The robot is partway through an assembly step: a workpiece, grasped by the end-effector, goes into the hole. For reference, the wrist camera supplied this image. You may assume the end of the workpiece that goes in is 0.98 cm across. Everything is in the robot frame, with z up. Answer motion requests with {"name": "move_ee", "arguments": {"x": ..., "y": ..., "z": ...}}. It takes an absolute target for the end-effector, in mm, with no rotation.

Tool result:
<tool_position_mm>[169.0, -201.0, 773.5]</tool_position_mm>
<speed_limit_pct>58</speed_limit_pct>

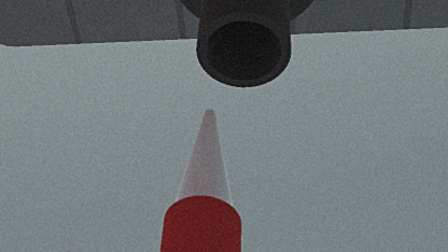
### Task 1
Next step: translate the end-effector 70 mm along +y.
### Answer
{"name": "move_ee", "arguments": {"x": 169.0, "y": -131.0, "z": 773.5}}
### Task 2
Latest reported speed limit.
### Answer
58%
